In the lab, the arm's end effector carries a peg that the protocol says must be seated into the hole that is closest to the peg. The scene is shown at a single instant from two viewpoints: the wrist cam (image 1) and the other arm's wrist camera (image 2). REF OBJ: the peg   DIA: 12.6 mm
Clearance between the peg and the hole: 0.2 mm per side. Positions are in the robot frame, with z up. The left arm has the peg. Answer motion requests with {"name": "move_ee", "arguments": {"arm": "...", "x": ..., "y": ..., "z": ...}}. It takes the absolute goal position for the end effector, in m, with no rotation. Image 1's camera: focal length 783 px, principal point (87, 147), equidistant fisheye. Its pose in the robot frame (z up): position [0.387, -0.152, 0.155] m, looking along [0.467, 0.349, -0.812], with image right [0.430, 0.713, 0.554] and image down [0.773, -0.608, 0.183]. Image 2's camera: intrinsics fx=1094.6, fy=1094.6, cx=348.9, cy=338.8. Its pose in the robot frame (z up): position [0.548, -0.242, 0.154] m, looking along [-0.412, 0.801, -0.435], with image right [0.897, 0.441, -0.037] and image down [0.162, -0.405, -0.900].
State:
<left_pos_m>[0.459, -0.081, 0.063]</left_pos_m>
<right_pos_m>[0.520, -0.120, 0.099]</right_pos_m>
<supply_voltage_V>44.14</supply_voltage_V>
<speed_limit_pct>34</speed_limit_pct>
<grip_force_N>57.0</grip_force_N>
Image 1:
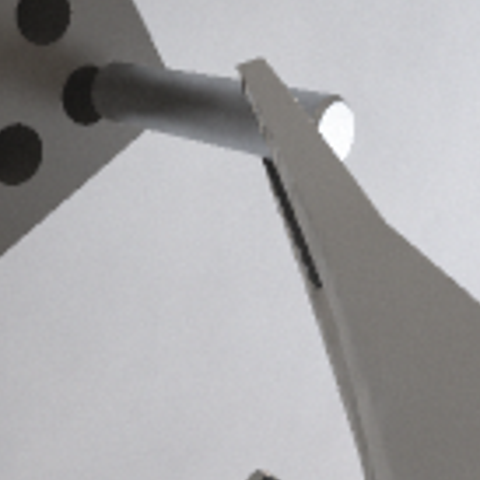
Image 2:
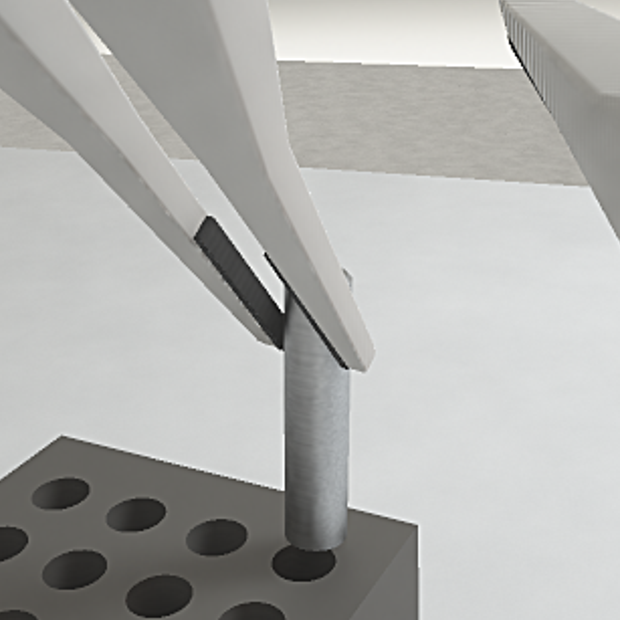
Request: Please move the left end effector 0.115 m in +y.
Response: {"name": "move_ee", "arguments": {"arm": "left", "x": 0.459, "y": 0.034, "z": 0.063}}
